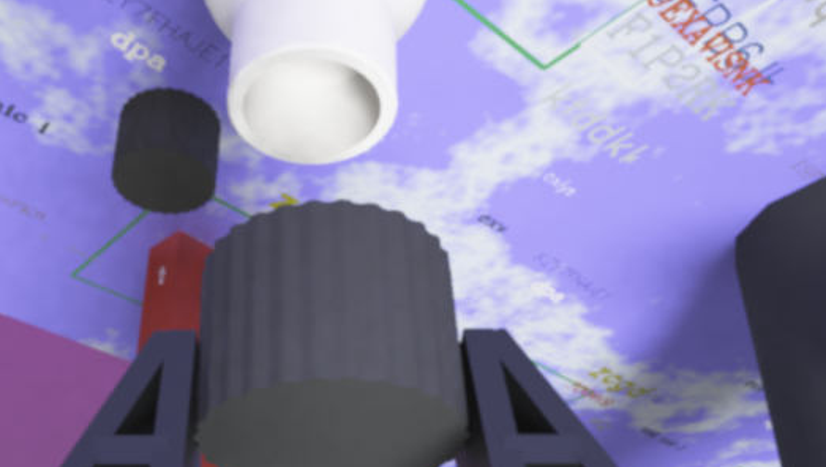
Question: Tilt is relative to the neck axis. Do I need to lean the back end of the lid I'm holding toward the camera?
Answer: No.
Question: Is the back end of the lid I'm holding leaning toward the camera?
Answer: Yes.
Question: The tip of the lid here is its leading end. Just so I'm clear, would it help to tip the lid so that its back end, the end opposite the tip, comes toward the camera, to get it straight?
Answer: No
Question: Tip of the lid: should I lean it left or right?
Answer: Right.
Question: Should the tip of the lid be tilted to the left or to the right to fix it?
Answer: The tip should be tilted to the right.
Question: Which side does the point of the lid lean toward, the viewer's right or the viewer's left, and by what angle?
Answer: The viewer's left, 2°
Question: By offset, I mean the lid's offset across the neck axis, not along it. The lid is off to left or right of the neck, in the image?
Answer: Right
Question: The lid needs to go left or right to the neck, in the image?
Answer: Left
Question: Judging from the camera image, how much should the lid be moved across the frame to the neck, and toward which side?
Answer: 2.4 mm toward the left
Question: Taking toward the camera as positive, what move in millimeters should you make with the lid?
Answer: -1.2 mm
